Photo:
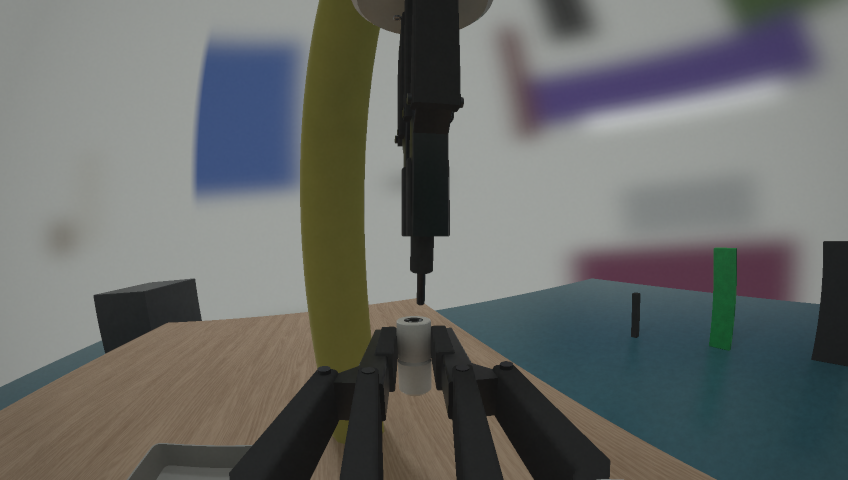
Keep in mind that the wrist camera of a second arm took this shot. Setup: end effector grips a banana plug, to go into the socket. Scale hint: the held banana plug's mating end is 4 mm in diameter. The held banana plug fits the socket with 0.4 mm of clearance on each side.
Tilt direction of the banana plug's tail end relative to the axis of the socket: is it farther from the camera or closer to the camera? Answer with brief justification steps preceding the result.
If it were straight, the banana plug would be seen about 78° from end-on
It's seen about 63° from end-on
Its tail end leans 78 - 63 = 15° closer to the camera, so its tip points farther from the camera
Answer: closer
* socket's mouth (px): (413, 320)
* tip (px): (420, 304)
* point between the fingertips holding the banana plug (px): (424, 236)
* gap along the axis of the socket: 6.9 mm
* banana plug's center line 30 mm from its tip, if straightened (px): (419, 243)
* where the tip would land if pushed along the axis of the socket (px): (420, 317)
